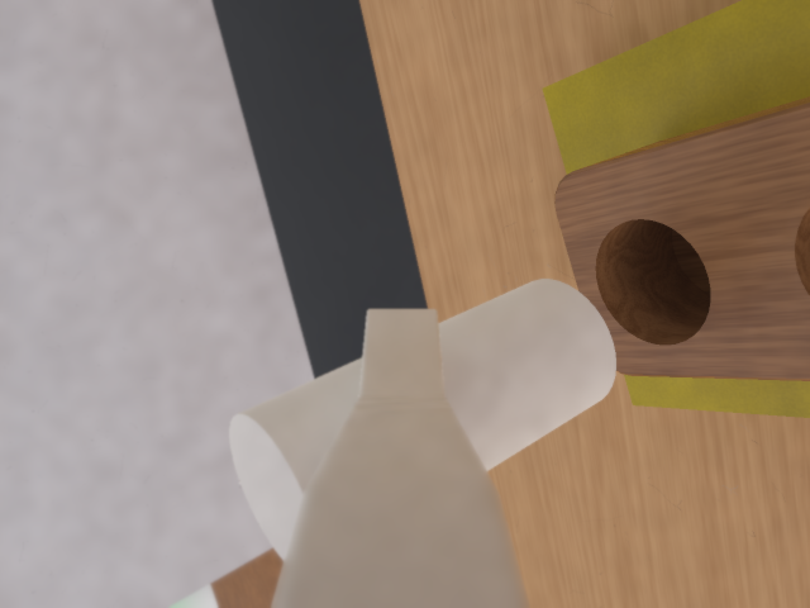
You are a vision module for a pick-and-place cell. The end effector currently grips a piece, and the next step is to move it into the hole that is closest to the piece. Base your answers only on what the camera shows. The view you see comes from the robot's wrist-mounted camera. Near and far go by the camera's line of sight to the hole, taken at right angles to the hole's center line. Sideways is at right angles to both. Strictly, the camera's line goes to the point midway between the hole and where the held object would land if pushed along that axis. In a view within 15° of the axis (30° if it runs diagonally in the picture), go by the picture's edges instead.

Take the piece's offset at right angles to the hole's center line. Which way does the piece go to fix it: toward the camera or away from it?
Toward the camera, 4.4 mm.
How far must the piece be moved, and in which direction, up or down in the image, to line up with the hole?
2.3 mm up
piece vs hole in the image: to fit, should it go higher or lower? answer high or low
high
